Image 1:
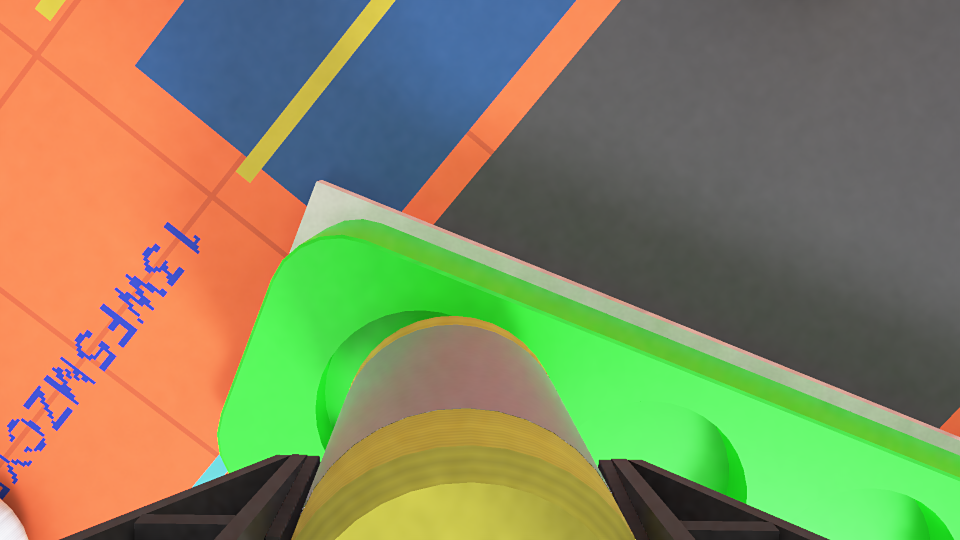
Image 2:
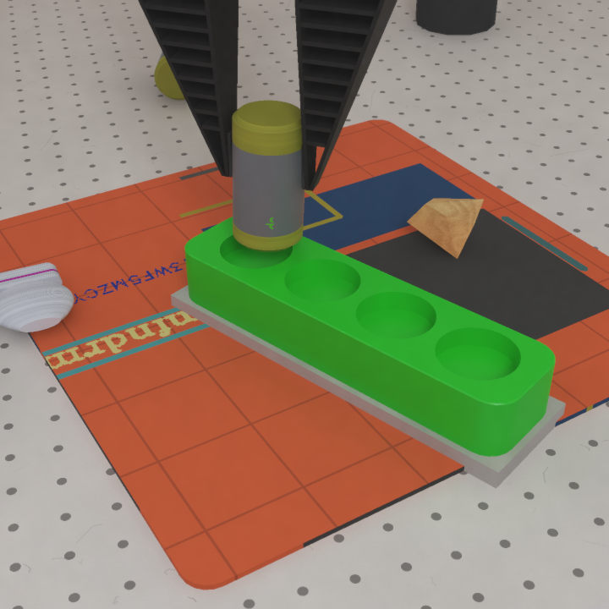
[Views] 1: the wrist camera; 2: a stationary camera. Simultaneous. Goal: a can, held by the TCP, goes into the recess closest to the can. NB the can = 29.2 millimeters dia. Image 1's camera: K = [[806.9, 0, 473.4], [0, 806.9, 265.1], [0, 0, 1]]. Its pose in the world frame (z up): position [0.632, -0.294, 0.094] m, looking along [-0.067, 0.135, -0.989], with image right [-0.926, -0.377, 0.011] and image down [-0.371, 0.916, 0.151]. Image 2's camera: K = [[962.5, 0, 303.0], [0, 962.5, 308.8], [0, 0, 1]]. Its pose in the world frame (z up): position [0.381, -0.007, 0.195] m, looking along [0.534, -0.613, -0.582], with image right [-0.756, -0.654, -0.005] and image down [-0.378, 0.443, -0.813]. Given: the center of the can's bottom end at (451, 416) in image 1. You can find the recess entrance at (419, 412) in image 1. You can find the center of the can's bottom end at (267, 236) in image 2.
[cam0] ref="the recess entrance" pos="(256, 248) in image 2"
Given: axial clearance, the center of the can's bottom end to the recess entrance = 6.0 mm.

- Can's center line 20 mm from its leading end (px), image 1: (454, 469)
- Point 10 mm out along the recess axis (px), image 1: (415, 436)
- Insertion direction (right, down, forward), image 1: [-0.01, -0.15, 0.99]
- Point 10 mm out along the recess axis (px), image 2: (255, 228)
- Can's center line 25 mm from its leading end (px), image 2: (268, 182)
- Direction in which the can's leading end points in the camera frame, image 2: [-0.04, 0.82, 0.57]
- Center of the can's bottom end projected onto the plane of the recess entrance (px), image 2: (268, 248)
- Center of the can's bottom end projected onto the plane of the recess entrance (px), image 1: (452, 402)
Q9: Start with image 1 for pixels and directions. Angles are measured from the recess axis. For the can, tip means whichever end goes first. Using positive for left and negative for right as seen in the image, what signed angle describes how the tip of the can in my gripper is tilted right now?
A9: 2°
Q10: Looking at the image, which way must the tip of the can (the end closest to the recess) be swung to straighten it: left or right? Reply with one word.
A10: right
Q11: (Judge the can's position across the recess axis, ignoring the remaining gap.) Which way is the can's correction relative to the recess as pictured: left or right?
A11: Left
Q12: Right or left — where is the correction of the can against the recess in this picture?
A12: Left
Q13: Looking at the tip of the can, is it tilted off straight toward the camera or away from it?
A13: Away
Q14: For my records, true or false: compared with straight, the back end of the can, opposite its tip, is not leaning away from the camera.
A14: True
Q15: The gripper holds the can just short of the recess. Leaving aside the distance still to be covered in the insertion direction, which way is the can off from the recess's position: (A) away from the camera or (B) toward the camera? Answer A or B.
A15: B
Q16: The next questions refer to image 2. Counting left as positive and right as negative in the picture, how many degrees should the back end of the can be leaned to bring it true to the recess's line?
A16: 2°
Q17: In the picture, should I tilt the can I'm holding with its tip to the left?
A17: No
